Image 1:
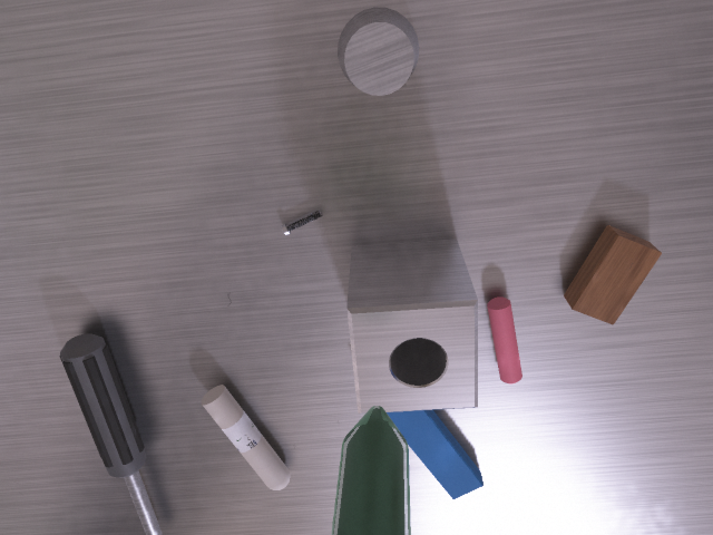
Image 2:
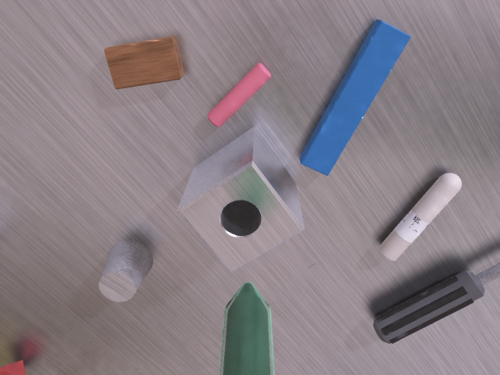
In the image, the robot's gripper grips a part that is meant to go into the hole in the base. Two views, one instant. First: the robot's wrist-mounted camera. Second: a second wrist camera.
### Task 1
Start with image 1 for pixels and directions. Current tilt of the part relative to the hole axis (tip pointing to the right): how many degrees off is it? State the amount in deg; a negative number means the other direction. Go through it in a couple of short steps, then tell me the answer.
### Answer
Tip at (376, 411)
30 mm back along its center line: (373, 486)
If it were straight, that would be at (377, 487)
The difference has a component of 4.4 px to the left
At about 3.93 px/mm, that's 4.4 / 3.93 = 1.1 mm
Its back end leans asin(1.1 / 30) = 2° that way, so its tip points to the right
So: 2
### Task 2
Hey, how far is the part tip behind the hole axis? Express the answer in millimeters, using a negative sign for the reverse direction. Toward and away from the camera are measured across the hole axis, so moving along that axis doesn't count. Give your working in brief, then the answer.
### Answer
Image 1: tip at (376, 411), hole at (418, 363)
Image 2: tip at (248, 285), hole at (240, 219)
Let g be the gap along the axis, d the offset away from image 1's camera, and s the offset to the right in image 1
s ≈ -14.5 mm
In image 1 it looks 12.8 mm out along the axis: 0.56 g + 0.83 d + 0.05 s = 12.8
In image 2 it looks 27.8 mm out along the axis: 0.49 g - 0.57 d - 0.66 s = 27.8
Solving: g = 31.5 mm, d = -4.9 mm
So: -4.9
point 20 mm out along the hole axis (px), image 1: (422, 398)
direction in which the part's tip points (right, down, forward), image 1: [0.06, -0.42, 0.90]
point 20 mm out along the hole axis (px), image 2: (238, 241)
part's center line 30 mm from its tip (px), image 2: (247, 339)
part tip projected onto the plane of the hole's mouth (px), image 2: (249, 245)
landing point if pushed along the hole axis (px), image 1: (376, 353)
